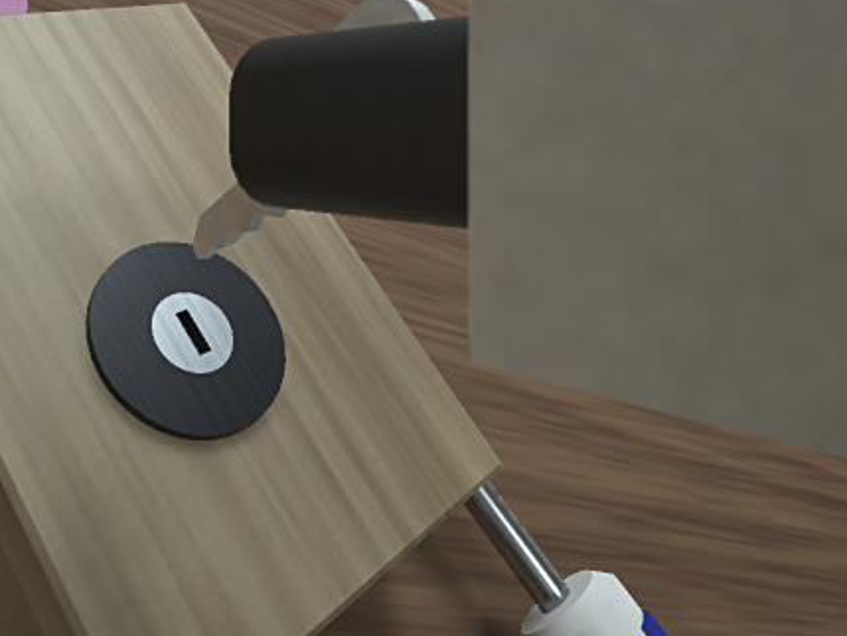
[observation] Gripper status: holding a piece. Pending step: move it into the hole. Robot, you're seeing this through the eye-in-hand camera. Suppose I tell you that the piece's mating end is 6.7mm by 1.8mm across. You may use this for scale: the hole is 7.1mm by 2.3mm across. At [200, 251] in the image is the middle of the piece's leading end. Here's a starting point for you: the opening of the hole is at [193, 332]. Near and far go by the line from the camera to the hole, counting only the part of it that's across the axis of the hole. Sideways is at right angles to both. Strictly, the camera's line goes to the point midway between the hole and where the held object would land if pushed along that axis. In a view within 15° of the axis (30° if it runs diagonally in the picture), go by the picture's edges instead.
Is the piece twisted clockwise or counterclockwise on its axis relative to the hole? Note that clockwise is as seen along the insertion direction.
clockwise
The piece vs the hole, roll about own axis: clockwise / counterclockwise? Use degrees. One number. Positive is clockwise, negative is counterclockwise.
11
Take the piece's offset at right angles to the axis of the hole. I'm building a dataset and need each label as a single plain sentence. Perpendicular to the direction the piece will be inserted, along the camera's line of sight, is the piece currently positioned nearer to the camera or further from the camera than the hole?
It is positioned nearer to the camera.
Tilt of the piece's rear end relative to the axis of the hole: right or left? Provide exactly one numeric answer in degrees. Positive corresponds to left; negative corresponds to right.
-7
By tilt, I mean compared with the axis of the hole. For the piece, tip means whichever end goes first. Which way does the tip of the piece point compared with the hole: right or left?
Left
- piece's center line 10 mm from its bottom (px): [248, 210]
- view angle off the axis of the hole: 39°
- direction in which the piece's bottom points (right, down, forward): [-0.65, 0.56, 0.52]
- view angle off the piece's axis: 46°
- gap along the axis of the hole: 21.2 mm
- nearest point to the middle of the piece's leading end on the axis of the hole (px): [264, 252]
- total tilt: 8°
